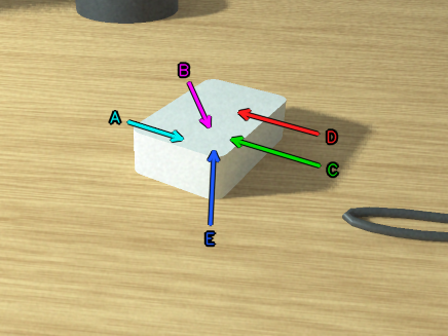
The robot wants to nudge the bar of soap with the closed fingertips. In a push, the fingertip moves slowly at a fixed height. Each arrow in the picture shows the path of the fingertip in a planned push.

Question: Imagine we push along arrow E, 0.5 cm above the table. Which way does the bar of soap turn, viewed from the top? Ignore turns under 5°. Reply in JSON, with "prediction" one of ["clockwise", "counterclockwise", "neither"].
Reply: {"prediction": "neither"}
